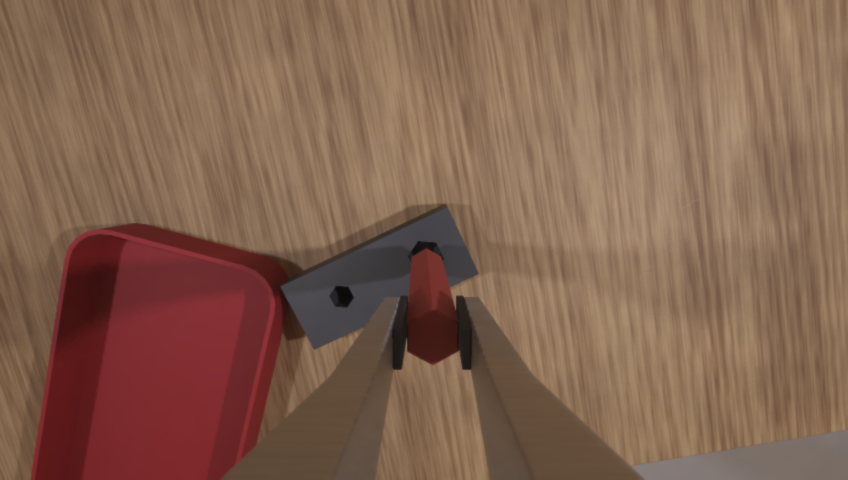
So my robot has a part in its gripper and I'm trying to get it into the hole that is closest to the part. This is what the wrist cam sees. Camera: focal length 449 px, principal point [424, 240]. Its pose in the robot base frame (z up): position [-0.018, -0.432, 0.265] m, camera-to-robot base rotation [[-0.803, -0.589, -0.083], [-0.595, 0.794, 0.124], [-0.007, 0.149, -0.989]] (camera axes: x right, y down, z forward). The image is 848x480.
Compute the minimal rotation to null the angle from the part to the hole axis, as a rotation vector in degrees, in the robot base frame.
[-1, 1, 0]
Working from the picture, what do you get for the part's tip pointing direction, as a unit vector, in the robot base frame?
[0.01, 0.01, -1.00]
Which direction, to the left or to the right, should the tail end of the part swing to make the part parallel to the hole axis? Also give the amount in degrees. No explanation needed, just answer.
Left, 1°
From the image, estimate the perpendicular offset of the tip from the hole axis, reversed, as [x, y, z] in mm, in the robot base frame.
[0.6, -0.2, 0.0]
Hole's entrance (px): [425, 257]
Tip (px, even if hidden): [426, 264]
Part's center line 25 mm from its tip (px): [427, 275]
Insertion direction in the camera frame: [0.01, -0.15, 0.99]
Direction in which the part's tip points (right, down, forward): [-0.01, -0.15, 0.99]
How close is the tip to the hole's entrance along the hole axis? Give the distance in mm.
Hard to tell when looking along the axis: about 13 to 38 mm. A side view would settle it.
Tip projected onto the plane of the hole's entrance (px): [426, 258]
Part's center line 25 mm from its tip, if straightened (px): [426, 276]
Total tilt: 1°
